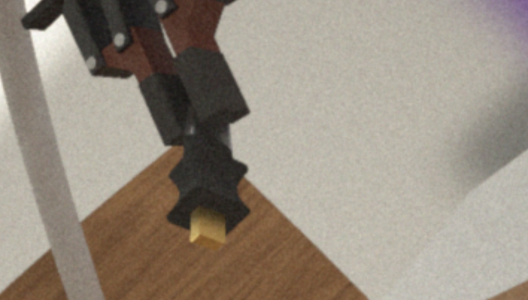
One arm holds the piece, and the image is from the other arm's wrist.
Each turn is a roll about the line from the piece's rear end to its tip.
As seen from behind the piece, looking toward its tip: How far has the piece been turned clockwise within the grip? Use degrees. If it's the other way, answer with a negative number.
+15.9

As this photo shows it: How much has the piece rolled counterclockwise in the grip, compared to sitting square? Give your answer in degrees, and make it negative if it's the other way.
+15.9

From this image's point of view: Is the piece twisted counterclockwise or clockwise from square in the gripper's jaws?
Counterclockwise

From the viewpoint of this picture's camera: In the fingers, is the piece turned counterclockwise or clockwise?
Counterclockwise

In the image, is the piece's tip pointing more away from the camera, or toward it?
Toward
